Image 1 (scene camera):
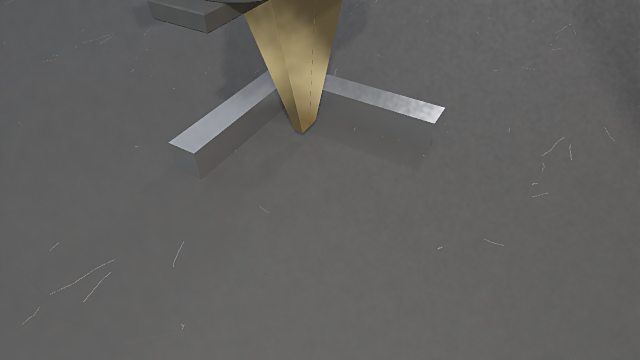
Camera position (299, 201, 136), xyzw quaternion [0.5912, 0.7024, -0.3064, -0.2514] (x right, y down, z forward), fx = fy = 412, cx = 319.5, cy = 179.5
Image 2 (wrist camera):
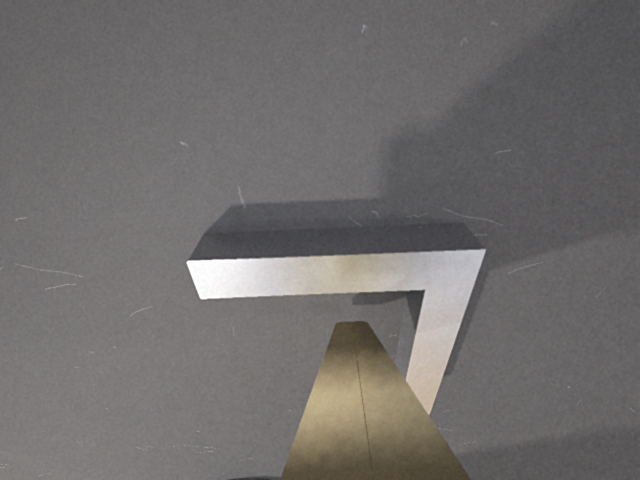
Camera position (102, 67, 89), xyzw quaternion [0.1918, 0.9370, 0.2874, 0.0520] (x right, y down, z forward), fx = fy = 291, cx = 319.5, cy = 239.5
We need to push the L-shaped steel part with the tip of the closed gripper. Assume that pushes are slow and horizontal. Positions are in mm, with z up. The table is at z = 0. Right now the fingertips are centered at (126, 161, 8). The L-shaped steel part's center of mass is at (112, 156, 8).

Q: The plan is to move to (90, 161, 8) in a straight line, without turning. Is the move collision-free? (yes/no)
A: no
